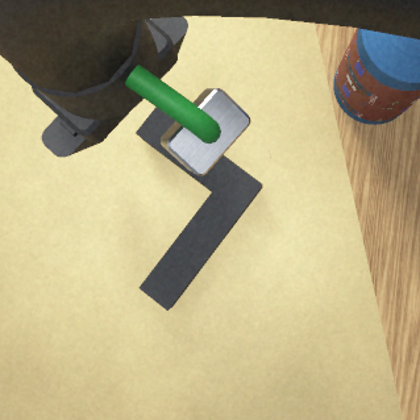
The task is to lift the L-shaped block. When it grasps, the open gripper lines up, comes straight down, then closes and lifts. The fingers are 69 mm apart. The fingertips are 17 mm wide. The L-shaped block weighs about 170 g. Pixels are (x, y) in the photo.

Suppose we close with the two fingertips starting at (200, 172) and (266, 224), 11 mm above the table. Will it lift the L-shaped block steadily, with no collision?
No
